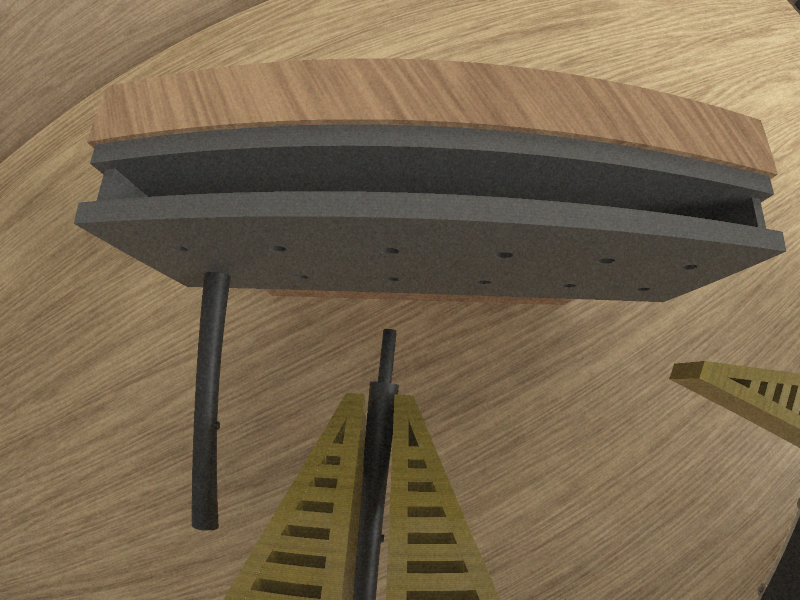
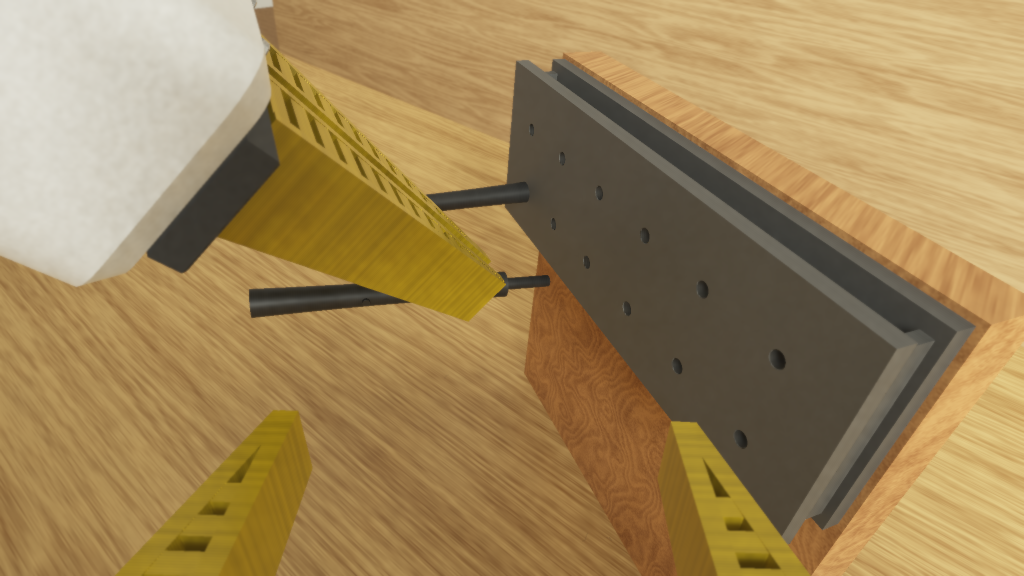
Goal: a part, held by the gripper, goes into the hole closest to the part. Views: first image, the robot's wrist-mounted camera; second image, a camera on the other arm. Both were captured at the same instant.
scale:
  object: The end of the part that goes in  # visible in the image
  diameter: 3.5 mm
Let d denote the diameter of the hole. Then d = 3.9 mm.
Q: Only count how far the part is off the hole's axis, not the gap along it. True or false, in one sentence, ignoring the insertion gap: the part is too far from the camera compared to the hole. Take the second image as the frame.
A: True, it is too far from the camera.
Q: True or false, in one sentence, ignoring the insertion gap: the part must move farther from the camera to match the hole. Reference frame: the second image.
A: False, it must not move farther from the camera.
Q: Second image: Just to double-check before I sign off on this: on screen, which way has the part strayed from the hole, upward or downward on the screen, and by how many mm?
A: Downward, 3.5 mm
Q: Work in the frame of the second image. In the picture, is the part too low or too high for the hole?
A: It's too low in the picture.
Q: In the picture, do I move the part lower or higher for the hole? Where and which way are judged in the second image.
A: Move it higher in the picture.
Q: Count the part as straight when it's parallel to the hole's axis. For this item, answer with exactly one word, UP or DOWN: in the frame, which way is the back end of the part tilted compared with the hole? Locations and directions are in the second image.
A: UP
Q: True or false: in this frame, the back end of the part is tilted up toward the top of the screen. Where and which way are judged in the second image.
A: True
